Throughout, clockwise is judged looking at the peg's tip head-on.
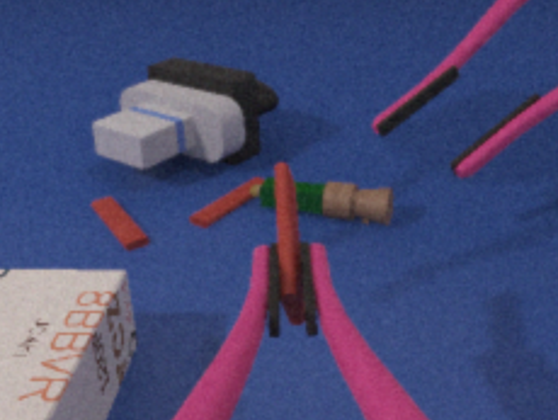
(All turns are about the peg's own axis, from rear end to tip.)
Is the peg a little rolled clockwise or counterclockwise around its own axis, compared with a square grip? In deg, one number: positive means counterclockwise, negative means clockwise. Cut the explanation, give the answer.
-13
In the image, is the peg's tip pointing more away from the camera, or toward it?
Away
